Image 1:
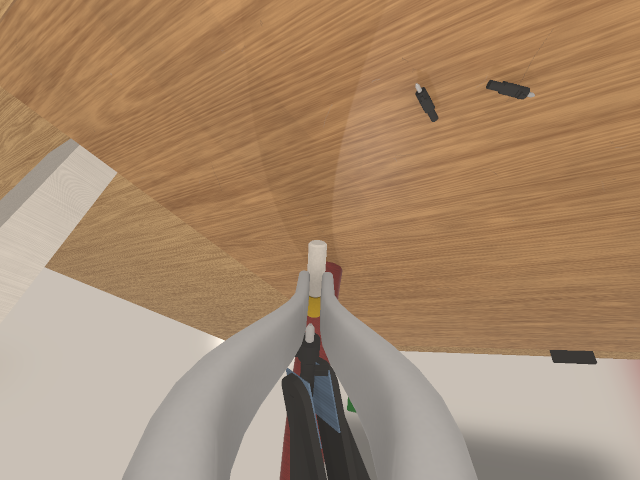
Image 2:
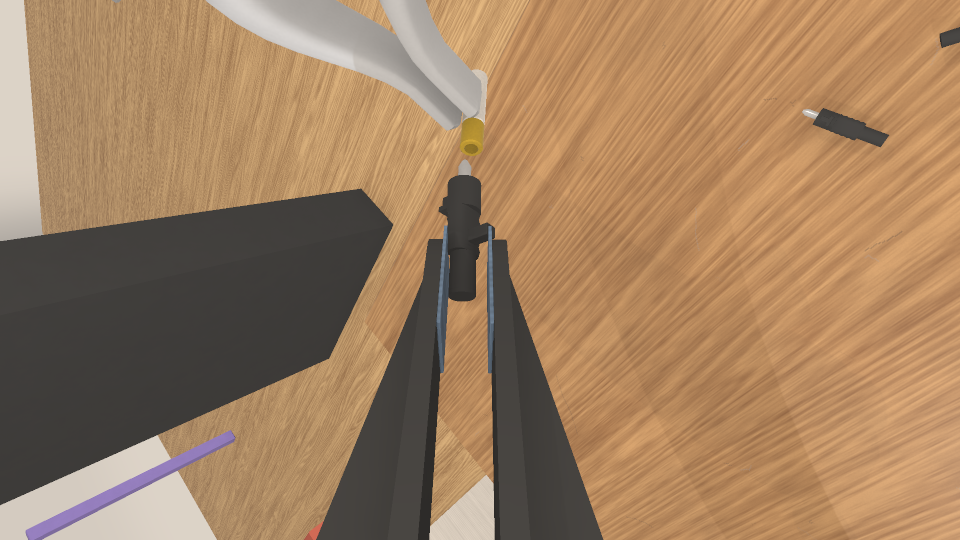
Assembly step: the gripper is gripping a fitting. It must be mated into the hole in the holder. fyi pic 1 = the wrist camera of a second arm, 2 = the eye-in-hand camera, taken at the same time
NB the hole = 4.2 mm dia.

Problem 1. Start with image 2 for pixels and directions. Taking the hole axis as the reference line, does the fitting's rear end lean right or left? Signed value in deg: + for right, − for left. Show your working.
Tip at (464,161)
30 mm back along its center line: (463,253)
If it were straight, that would be at (457,249)
The difference has a component of 6.1 px right
At about 3.82 px/mm, that's 6.1 / 3.82 = 1.6 mm
Its rear end leans asin(1.6 / 30) = 3° that way, so its tip points left
Answer: 3

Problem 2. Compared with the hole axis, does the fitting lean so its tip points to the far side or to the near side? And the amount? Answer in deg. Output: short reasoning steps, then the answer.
Tip at (464,161)
30 mm back along its center line: (463,253)
If it were straight, that would be at (457,249)
The difference has a component of 4.0 px to the far side
At about 1.96 px/mm, that's 4.0 / 1.96 = 2.0 mm
Its rear end leans asin(2.0 / 30) = 4° that way, so its tip points to the near side
Answer: 4° to the near side

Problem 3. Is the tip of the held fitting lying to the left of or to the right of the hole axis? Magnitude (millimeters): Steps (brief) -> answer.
Tip at (464,161), hole at (471,148)
Gap along the axis ≈ 4.9 mm
Pushed straight in, it lands at (466,148)
Its miss has a component of 5.2 px left
Scale that way ≈ 3.4 px/mm
Offset = 5.2 / 3.4 = 1.5 mm
Answer: 1.5 mm left
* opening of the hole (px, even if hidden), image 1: (313,313)
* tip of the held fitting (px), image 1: (310,324)
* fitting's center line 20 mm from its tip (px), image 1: (308,359)
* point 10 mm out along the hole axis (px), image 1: (312,333)
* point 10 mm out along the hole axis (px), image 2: (469,175)
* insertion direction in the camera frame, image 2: [0.05, -0.87, 0.48]
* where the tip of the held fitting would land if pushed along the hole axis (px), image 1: (311,314)
